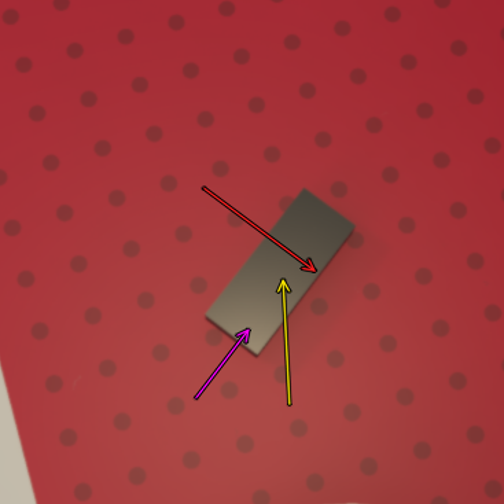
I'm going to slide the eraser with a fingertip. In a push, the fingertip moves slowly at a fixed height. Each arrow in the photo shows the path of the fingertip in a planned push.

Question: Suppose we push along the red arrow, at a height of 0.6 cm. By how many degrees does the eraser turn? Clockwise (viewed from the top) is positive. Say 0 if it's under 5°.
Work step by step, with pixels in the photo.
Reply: The push goes from (203, 188) to (314, 270).
In the photo, it goes mostly right.
The center of mass is at (280, 273).
The push's line passes above the center of mass.
Pushing right, above the center of mass, turns it clockwise.
Answer: 42
